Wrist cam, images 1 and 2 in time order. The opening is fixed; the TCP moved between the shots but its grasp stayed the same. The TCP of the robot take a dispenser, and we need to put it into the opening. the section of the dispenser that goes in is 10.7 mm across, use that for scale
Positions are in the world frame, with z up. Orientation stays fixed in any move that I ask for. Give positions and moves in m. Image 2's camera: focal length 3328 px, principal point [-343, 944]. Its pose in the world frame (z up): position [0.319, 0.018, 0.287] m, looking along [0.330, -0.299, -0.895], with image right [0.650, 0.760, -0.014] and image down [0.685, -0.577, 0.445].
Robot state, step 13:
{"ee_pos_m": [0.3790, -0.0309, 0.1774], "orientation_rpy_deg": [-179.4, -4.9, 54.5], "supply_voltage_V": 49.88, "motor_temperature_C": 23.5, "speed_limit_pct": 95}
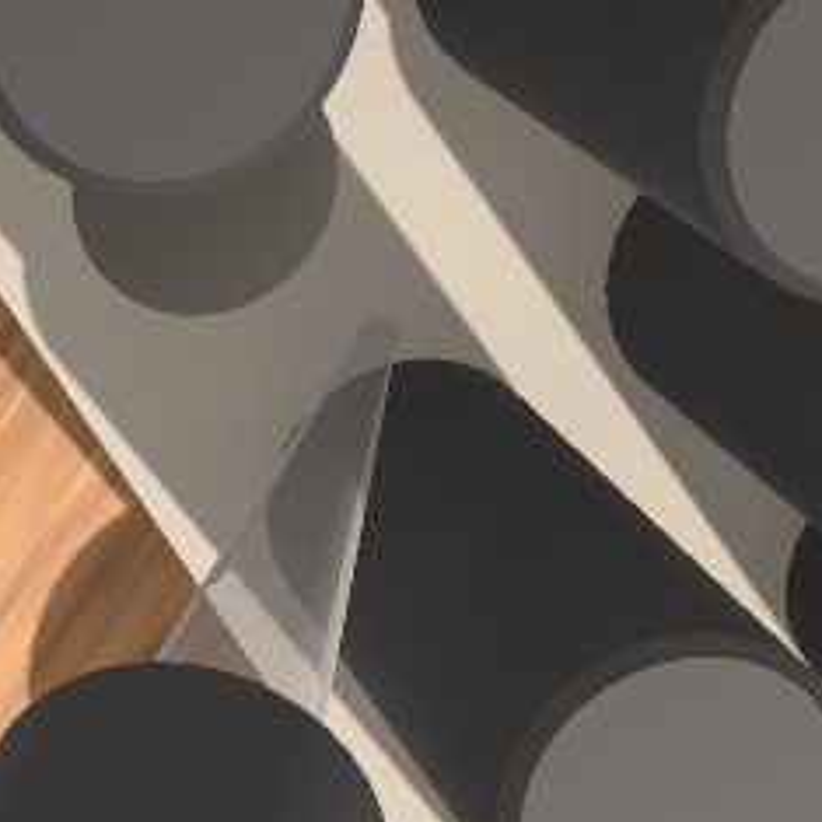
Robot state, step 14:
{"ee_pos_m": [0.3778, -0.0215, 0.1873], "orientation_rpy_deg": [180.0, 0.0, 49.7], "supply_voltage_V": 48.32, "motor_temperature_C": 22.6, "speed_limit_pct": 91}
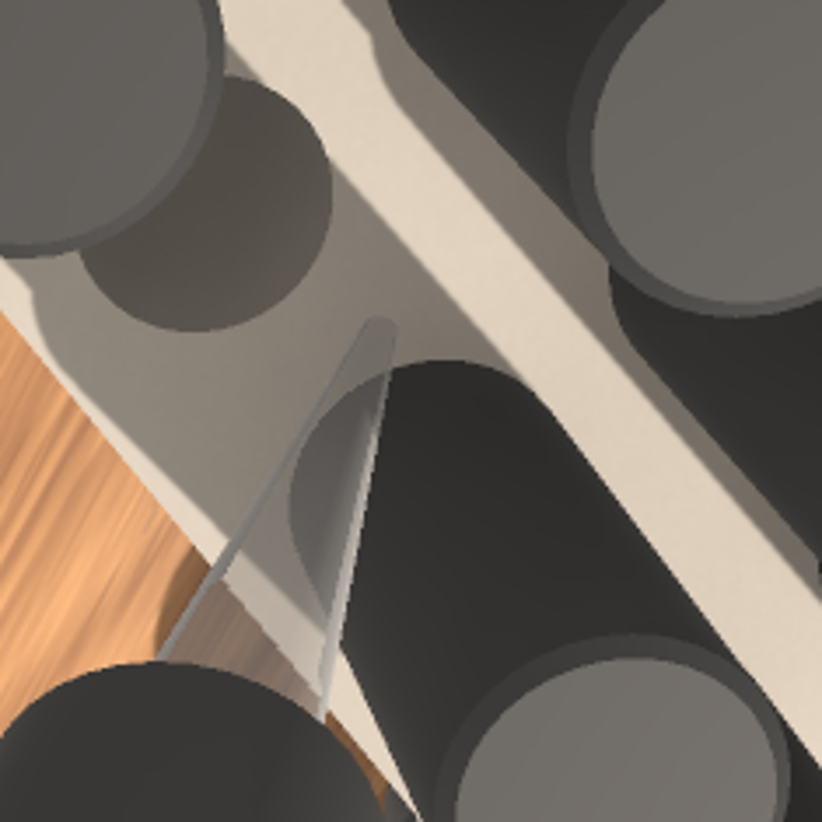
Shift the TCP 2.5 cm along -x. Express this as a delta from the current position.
[-0.0250, 0.0000, 0.0000]
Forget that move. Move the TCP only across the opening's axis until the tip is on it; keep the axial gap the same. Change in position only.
[-0.0055, -0.0046, 0.0000]
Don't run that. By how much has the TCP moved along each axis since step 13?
[-0.0012, 0.0094, 0.0099]
